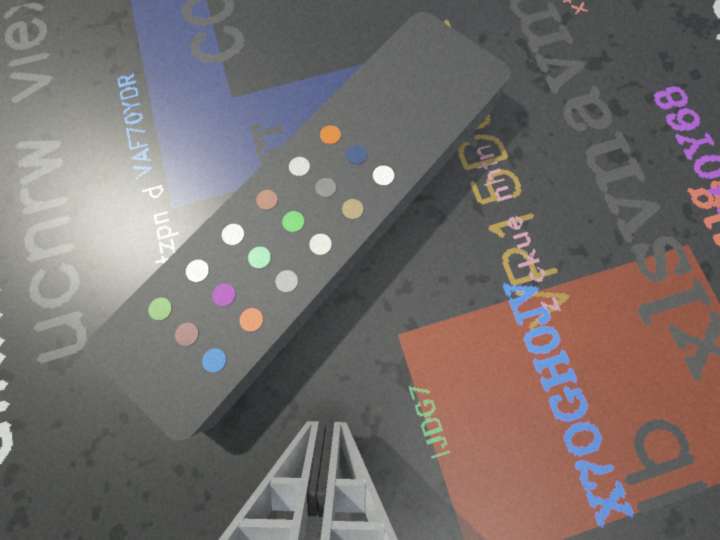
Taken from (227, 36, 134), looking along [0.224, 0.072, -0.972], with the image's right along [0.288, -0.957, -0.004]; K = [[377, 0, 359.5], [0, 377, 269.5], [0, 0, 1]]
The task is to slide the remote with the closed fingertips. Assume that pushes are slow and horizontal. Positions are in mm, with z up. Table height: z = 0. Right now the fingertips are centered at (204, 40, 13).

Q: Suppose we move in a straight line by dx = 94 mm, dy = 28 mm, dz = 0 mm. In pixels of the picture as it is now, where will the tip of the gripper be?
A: (333, 141)

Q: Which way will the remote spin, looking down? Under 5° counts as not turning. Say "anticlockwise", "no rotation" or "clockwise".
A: no rotation
